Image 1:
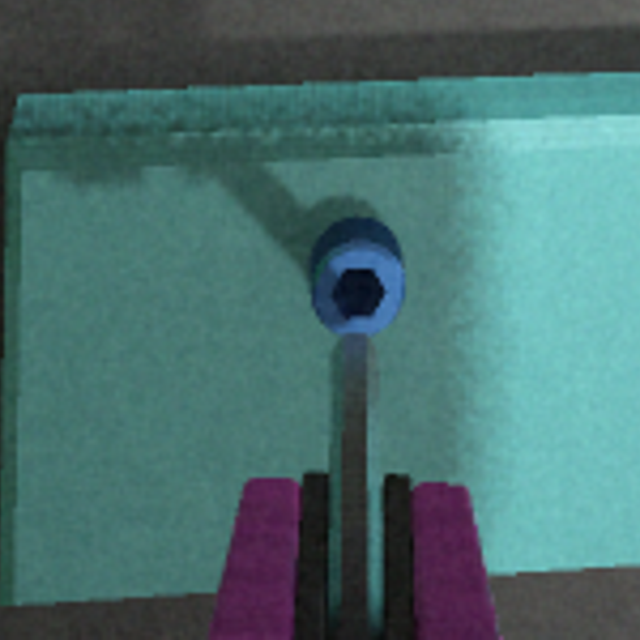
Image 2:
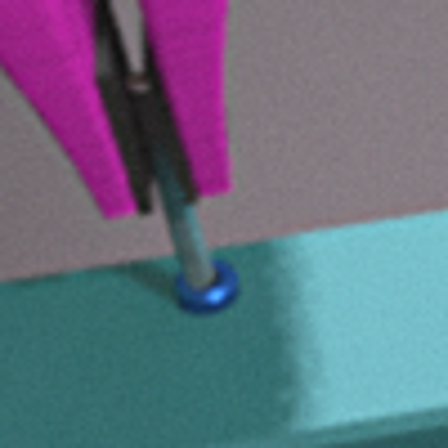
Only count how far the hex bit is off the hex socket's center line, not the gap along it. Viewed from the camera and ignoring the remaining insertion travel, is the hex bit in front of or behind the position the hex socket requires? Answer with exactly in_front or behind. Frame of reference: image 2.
in_front
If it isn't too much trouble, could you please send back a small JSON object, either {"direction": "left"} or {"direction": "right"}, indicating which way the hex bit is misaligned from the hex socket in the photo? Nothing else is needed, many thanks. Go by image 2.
{"direction": "left"}
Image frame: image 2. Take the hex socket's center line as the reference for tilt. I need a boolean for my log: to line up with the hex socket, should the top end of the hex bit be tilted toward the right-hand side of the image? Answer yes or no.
yes
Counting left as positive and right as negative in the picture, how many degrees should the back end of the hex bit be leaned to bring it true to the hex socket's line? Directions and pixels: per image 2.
-4.5°
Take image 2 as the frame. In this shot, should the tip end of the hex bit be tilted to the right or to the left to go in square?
It should be tilted to the left.
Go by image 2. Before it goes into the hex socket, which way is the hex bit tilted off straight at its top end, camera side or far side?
Camera side
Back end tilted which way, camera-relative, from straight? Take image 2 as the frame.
Toward the camera.
